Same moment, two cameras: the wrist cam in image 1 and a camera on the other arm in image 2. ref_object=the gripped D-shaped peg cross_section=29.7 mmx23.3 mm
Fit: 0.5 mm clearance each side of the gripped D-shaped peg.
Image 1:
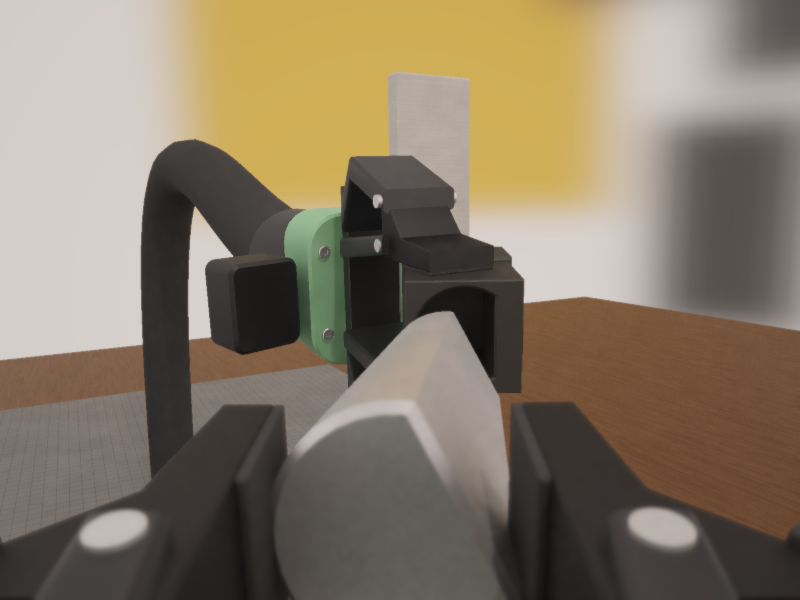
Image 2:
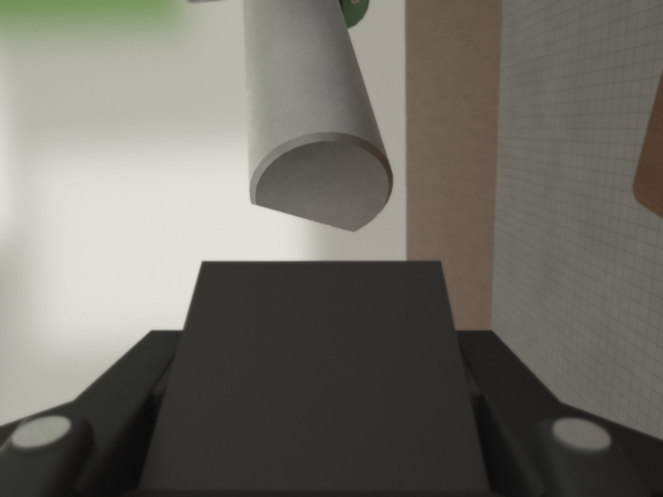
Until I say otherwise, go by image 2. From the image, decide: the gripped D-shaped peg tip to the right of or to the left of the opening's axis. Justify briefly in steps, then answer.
Tip at x=322, y=195, opening at x=323, y=332
Gap along the axis ≈ 29.6 mm
Pushed straight in, it lands at x=319, y=306
Its miss has a component of 5.1 px to the left
Scale that way ≈ 6.02 px/mm
Offset = 5.1 / 6.02 = 0.8 mm
Answer: Left
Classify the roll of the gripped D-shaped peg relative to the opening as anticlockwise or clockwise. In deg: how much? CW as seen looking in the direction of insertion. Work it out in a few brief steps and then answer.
Across its tip, its midline runs from x=260, y=176 to x=378, y=212
Matched to the opening, that would run from x=256, y=201 to x=388, y=189
So it's rolled about 28° anticlockwise
Answer: Anticlockwise, 28°
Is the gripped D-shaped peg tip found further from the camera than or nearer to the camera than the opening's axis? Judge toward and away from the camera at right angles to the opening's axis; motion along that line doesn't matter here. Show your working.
Image 2: tip at x=322, y=195, opening at x=323, y=332
Image 1: tip at x=446, y=369, opening at x=464, y=338
Let g be the gap along the axis, d the offset away from image 2's camera, and s the offset to the right in image 2
s ≈ -0.9 mm
In image 2 it looks 27.5 mm out along the axis: 0.79 g - 0.61 d = 27.5
In image 1 it looks -6.4 mm across the axis (right is positive): 0.97 d - 0.22 s = -6.4
Solving: g = 29.6 mm, d = -6.8 mm
Answer: Nearer
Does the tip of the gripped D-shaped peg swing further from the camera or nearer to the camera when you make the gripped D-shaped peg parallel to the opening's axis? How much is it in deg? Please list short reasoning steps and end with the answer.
Tip at x=322, y=195
50 mm back along its center line: x=301, y=68
If it were straight, that would be at x=326, y=85
The difference has a component of 17.5 px nearer to the camera
At about 3.53 px/mm, that's 17.5 / 3.53 = 5.0 mm
Its tail end leans asin(5.0 / 50) = 6° that way, so its tip points further from the camera
Answer: Nearer, 6°
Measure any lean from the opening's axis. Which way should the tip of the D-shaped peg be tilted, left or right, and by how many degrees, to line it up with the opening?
Left, 8 degrees
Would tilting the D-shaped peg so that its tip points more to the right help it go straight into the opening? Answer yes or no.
no
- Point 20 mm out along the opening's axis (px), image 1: x=470, y=359
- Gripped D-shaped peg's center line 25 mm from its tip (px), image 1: x=440, y=392
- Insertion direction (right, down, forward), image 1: [0.02, -0.22, 0.98]
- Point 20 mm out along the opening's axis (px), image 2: x=325, y=252
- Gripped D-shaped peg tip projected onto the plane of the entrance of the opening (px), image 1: x=441, y=336
